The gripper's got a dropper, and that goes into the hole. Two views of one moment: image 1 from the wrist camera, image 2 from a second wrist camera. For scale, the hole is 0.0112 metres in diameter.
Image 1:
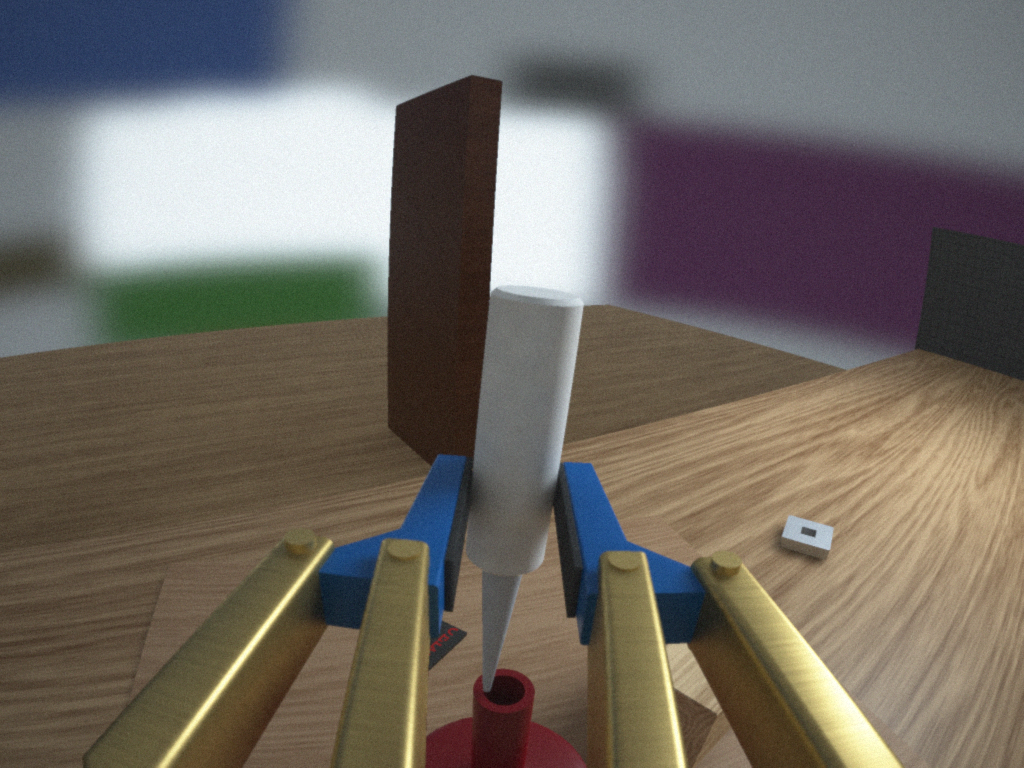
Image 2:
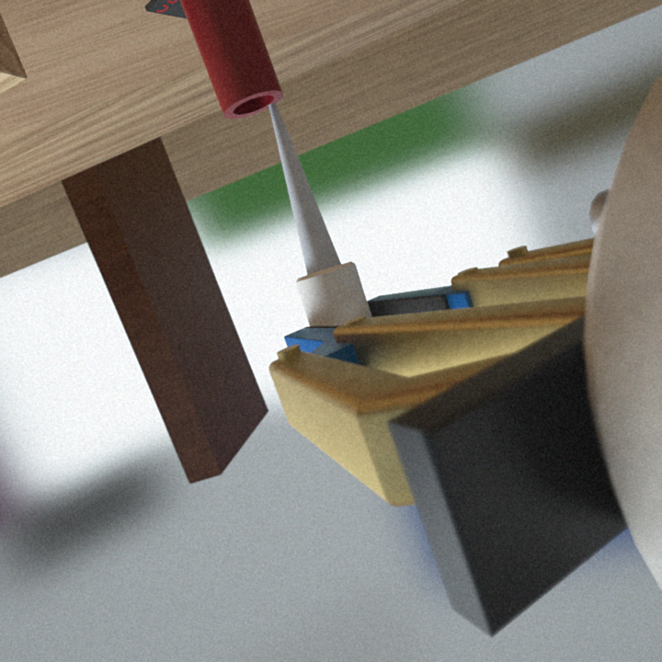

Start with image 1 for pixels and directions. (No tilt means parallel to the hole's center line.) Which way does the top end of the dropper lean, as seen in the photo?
Right
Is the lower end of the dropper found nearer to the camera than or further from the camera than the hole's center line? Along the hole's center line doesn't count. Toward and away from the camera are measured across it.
Nearer
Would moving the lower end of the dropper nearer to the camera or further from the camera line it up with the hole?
Further
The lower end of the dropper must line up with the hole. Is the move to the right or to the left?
Right
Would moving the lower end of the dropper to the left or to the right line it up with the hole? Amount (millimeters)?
Right, 4.6 mm
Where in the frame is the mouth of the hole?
(504, 690)
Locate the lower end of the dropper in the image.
(486, 689)
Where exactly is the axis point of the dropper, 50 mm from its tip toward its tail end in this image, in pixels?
(507, 534)
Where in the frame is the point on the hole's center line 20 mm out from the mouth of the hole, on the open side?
(508, 637)
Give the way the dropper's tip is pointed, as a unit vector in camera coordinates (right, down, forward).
[-0.11, 0.95, 0.29]
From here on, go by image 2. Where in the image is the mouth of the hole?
(253, 105)
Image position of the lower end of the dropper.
(272, 104)
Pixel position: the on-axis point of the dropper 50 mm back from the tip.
(330, 289)
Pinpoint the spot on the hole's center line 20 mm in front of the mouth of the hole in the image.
(281, 180)
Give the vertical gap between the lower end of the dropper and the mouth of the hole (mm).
1.2 mm
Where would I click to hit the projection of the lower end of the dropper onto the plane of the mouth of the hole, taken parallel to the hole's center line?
(270, 99)
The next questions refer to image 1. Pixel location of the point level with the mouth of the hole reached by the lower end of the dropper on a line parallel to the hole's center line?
(486, 692)
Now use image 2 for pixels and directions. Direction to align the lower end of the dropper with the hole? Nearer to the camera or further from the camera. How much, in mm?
Nearer, 0.9 mm
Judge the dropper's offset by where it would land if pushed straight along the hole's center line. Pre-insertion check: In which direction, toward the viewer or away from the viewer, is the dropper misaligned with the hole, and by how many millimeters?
Away from the viewer, 0.9 mm
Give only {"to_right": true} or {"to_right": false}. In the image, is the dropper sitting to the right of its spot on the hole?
{"to_right": true}
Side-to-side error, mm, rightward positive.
4.6 mm
